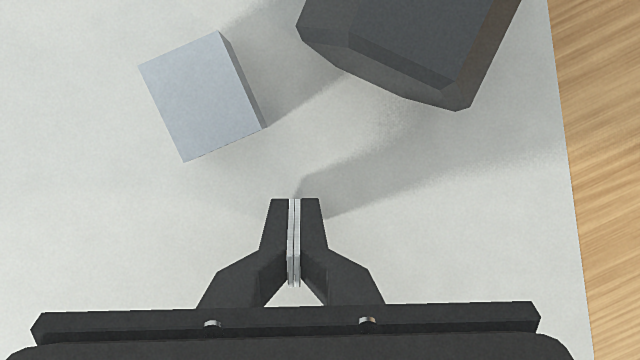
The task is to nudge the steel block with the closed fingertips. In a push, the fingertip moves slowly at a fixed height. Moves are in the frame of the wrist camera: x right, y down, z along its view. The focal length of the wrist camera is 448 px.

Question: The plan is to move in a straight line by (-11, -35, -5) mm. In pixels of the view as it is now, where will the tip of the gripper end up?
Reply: (261, 111)

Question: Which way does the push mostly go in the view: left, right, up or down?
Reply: up

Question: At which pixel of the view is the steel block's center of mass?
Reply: (208, 99)

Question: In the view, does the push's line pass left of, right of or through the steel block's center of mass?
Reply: Right of it

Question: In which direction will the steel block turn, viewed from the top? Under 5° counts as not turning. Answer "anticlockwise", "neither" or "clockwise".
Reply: anticlockwise
